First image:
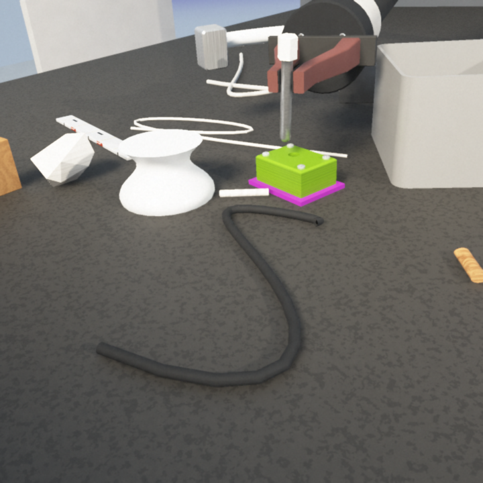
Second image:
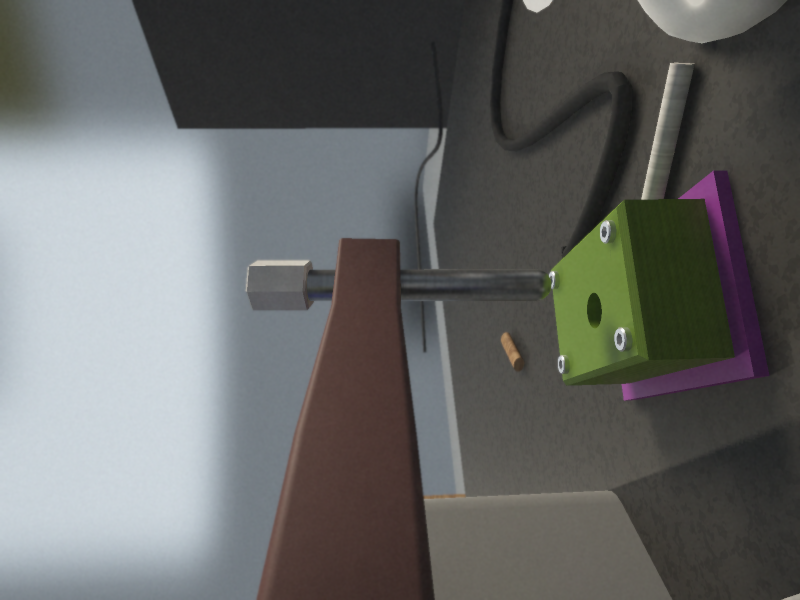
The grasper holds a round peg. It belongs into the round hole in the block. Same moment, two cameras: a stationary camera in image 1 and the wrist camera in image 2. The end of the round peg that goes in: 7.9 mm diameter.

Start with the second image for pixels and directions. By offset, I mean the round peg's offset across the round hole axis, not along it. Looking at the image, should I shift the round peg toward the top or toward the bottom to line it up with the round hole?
Shift it toward the bottom of the image.

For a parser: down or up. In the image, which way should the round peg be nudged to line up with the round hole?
down

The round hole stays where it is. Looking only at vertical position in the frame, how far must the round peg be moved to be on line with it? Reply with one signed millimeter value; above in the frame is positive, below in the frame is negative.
-6.6 mm

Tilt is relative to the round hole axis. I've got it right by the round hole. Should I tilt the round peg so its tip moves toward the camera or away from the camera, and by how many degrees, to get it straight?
Tip away from the camera, 8°

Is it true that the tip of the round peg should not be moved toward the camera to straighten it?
Yes

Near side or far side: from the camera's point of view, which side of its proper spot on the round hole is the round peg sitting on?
Near side
